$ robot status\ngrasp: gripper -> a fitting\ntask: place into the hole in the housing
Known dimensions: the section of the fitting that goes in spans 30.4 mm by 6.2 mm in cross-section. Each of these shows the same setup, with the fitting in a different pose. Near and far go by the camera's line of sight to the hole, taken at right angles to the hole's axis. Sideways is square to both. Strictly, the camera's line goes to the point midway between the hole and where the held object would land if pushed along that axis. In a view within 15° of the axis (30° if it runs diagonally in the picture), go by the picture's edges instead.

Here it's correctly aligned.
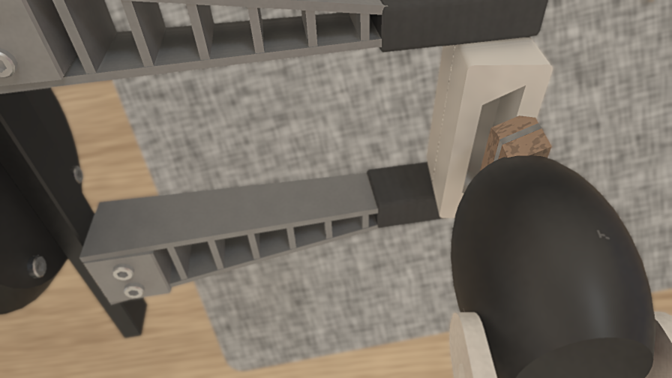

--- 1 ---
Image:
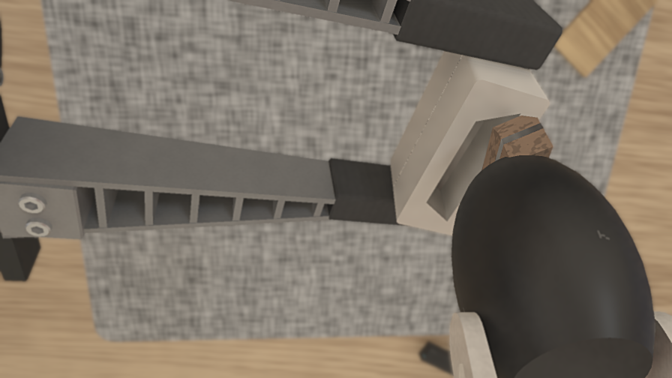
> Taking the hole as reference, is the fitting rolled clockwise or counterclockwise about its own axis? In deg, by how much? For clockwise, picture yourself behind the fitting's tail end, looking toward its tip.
18 degrees counterclockwise
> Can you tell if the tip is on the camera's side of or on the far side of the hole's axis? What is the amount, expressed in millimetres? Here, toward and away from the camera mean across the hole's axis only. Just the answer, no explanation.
0.6 mm to the camera's side
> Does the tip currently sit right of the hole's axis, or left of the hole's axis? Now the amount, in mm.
6.3 mm right
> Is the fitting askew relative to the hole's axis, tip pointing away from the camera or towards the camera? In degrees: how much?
0 degrees
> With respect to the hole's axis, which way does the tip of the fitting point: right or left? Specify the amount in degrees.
0 degrees
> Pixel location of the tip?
(494, 163)
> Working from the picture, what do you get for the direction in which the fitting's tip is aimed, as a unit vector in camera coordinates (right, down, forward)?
[0.01, -0.67, 0.74]
